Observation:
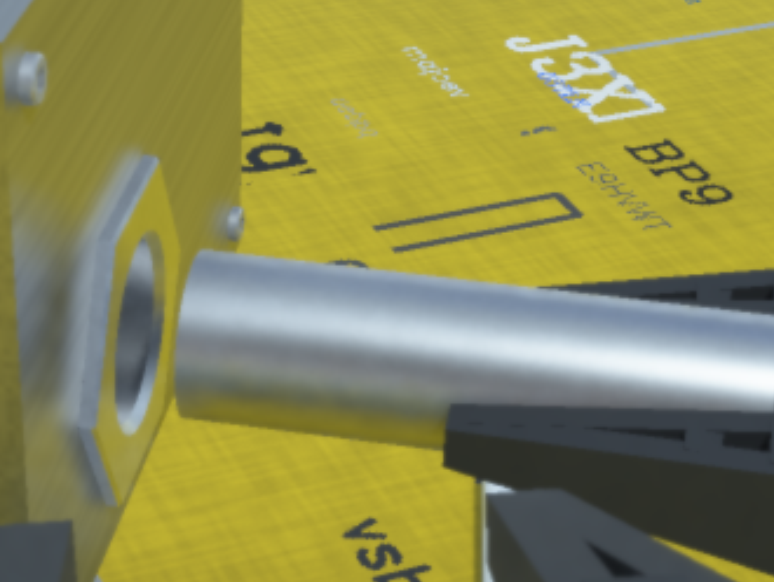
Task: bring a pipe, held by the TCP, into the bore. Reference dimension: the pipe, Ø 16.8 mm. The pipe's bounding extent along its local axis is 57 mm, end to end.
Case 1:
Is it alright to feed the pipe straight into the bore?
Yes. It's lined up and straight, so push it straight in.
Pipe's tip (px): (193, 334)
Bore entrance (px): (140, 332)
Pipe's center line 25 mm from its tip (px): (445, 364)
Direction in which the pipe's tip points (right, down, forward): [-0.98, -0.12, 0.15]
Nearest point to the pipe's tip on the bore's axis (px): (194, 339)
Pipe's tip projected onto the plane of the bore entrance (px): (140, 327)
